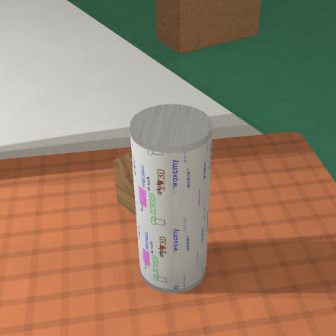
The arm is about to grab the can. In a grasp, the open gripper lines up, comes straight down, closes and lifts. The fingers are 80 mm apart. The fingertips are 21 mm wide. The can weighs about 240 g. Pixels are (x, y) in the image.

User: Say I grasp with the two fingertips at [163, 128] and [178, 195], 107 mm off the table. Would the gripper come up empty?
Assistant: No
